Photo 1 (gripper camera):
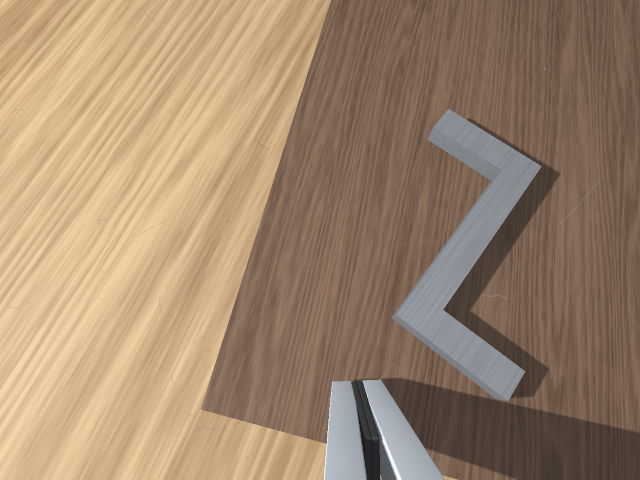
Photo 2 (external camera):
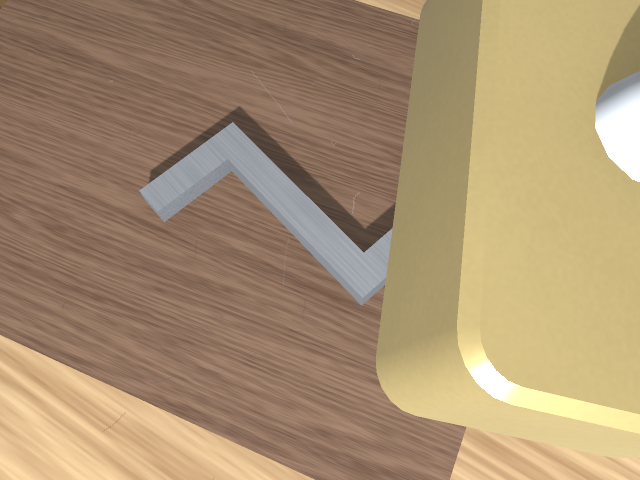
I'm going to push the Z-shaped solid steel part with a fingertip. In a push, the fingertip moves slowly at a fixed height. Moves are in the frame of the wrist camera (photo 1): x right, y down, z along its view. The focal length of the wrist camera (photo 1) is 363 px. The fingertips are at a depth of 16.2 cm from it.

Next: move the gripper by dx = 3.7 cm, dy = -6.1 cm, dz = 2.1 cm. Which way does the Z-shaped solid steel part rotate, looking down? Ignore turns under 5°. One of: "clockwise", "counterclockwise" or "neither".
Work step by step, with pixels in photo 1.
The push goes from (357, 399) to (426, 259).
In photo 1, it goes mostly up.
The center of mass is at (469, 239).
The push's line passes left of the center of mass.
Pushing up, left of the center of mass, turns it clockwise.
Answer: clockwise
